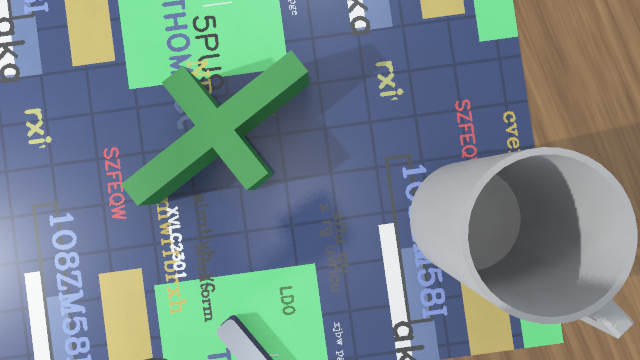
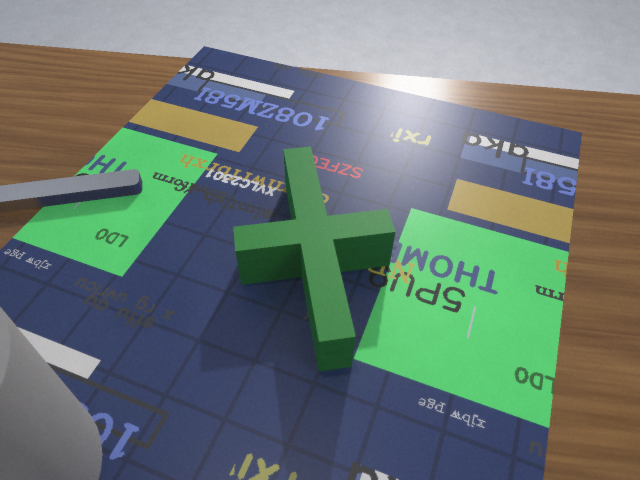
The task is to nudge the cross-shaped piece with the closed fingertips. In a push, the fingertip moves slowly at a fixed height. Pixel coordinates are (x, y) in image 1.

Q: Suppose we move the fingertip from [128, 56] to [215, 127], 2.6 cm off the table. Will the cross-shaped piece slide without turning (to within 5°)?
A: Yes.
